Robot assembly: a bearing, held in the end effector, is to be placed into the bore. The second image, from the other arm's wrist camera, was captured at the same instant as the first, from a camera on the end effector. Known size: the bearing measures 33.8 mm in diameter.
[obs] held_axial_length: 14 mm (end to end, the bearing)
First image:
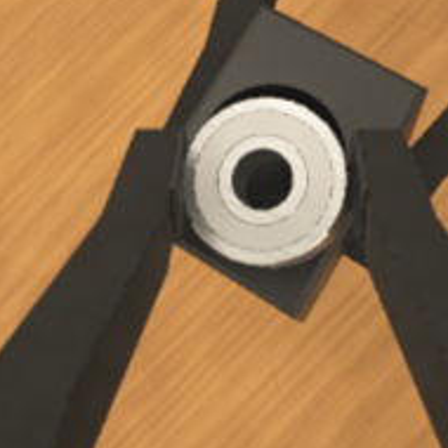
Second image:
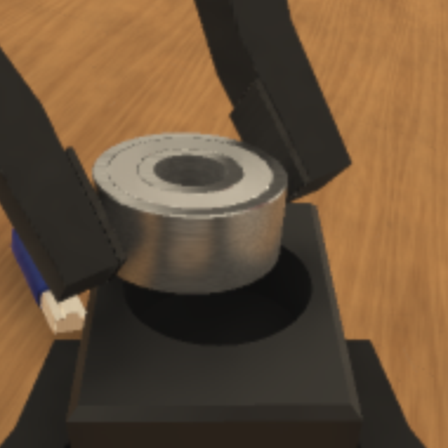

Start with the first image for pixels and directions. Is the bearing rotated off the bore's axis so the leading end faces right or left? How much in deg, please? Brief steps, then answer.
Leading end at [274, 188]
10 mm back along its center line: [266, 182]
If it were straight, that would be at [270, 179]
The difference has a component of 4.3 px left
At about 4.84 px/mm, that's 4.3 / 4.84 = 0.9 mm
Its tail end leans asin(0.9 / 10) = 5° that way, so its leading end points right
Answer: 5° right

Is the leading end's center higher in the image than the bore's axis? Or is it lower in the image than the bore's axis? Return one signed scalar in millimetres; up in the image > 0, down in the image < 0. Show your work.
Leading end at [274, 188], bore at [270, 155]
Gap along the axis ≈ 4.0 mm
Pushed straight in, it lands at [275, 192]
Its miss has a component of 37.1 px down in the image
Scale that way ≈ 4.36 px/mm
Offset = 37.1 / 4.36 = 8.5 mm
Answer: -8.5

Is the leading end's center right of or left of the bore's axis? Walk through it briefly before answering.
Leading end at [274, 188], bore at [270, 155]
Gap along the axis ≈ 4.0 mm
Pushed straight in, it lands at [275, 192]
Its miss has a component of 5.0 px right
Scale that way ≈ 4.43 px/mm
Offset = 5.0 / 4.43 = 1.1 mm
Answer: right

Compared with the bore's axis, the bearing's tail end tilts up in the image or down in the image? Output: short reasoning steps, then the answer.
Leading end at [274, 188]
10 mm back along its center line: [266, 182]
If it were straight, that would be at [270, 179]
The difference has a component of 2.3 px down in the image
At about 4.78 px/mm, that's 2.3 / 4.78 = 0.5 mm
Its tail end leans asin(0.5 / 10) = 3° that way, so its leading end points up in the image
Answer: down

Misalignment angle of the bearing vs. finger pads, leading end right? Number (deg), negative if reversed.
10
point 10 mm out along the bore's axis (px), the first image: [266, 144]
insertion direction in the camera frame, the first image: [0.10, 0.27, 0.96]
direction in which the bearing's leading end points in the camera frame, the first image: [0.19, 0.22, 0.96]
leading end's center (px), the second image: [187, 242]
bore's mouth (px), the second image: [217, 282]
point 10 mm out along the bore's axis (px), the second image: [217, 236]
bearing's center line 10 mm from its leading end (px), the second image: [189, 193]
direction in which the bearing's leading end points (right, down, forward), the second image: [-0.05, 0.80, 0.59]
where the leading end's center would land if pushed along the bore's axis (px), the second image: [188, 260]

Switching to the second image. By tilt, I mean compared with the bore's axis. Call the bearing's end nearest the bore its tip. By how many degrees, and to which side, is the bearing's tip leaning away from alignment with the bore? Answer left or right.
3 degrees, left
